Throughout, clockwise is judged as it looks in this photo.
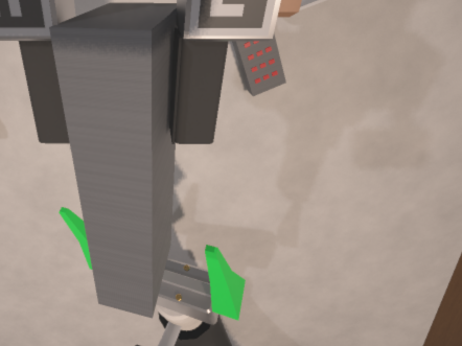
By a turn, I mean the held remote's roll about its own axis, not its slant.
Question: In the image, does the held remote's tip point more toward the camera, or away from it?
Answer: Away
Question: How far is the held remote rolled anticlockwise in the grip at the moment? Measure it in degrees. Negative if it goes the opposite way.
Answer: -15
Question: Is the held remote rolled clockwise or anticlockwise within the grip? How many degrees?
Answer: 15 deg clockwise
